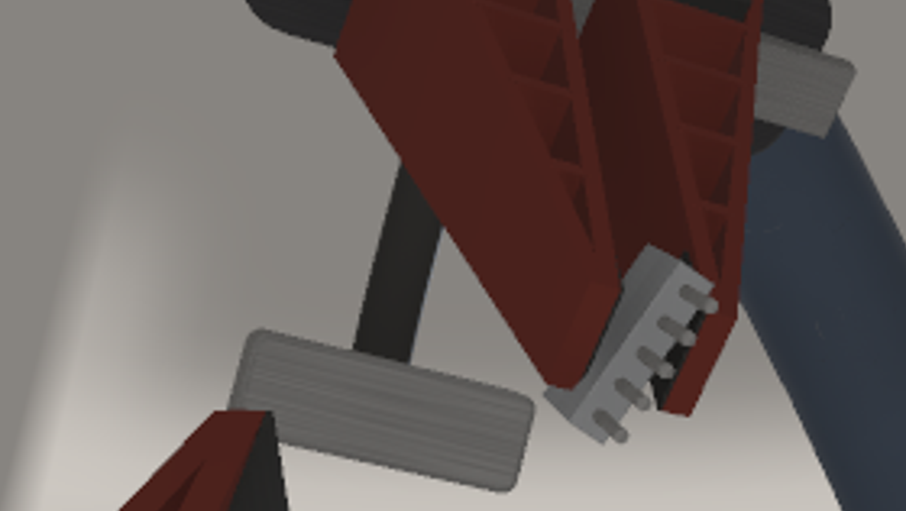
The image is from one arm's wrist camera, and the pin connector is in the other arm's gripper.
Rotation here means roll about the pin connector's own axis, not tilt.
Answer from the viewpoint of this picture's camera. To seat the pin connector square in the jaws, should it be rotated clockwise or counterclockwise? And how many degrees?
Counterclockwise, 20°
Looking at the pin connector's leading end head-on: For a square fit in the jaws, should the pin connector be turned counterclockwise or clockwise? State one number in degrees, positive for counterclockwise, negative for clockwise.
+20
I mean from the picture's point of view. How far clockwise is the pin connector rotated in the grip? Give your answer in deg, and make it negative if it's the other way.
+20
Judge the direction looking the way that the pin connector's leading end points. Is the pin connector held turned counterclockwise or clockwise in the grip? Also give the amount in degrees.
Counterclockwise, 20°
